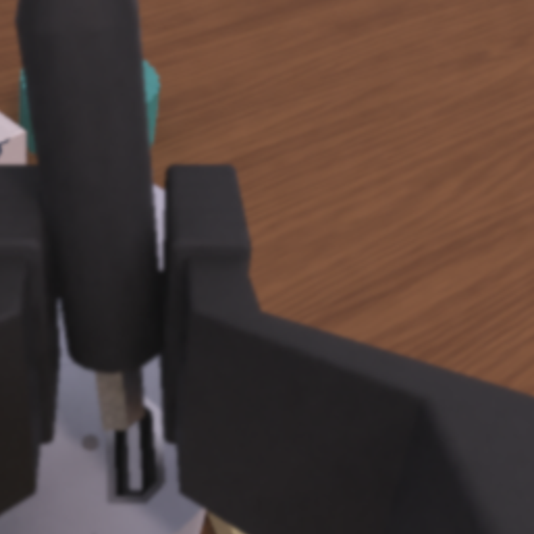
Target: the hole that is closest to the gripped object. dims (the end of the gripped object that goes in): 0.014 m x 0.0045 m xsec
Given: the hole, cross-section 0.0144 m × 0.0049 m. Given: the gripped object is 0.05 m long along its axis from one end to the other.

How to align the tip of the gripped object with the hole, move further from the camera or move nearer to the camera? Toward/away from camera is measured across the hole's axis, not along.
nearer
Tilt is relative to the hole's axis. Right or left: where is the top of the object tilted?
left
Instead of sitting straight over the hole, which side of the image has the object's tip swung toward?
Right
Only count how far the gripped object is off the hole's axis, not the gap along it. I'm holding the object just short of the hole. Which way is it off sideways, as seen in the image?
Left.
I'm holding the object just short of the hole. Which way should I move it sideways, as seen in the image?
Right.
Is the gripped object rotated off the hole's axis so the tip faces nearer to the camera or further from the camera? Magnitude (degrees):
nearer, 9°
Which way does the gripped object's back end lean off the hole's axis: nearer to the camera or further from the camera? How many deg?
further, 9°
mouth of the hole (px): (134, 444)
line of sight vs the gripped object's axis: 50°
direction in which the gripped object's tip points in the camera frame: [0.09, 0.84, 0.54]
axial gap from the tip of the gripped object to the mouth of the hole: 8.6 mm
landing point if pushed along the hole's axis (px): (118, 435)
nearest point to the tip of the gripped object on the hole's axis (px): (141, 397)
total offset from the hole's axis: 2.3 mm
